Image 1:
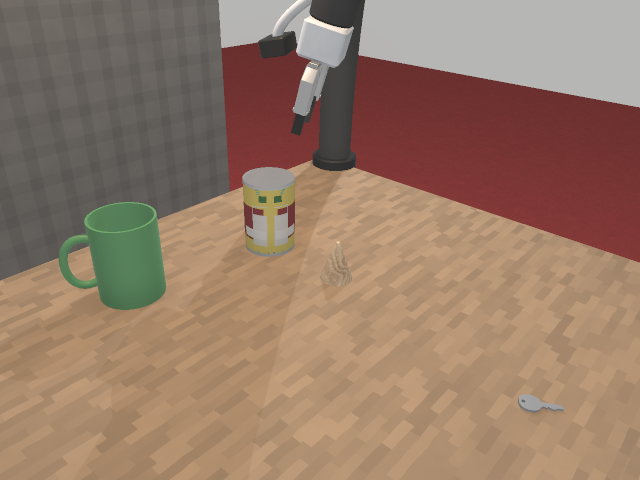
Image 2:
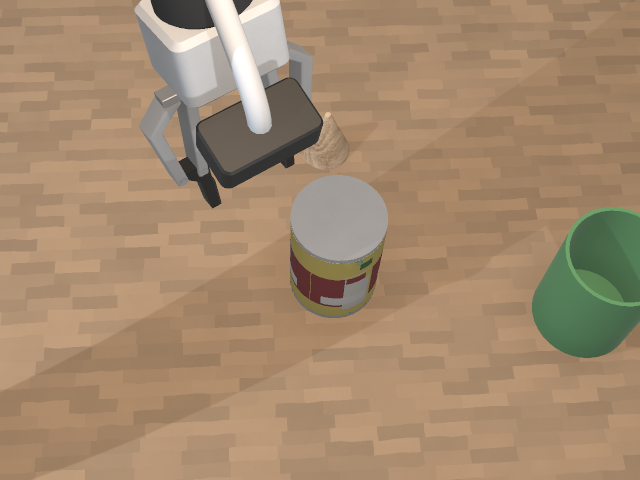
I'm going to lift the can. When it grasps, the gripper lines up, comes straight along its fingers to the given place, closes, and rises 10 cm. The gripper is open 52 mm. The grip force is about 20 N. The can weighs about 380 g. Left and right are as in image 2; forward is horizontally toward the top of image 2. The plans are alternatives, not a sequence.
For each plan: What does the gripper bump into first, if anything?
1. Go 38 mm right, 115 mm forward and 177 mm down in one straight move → The cone
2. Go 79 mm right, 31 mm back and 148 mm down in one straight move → The can
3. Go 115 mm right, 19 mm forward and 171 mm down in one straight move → The can
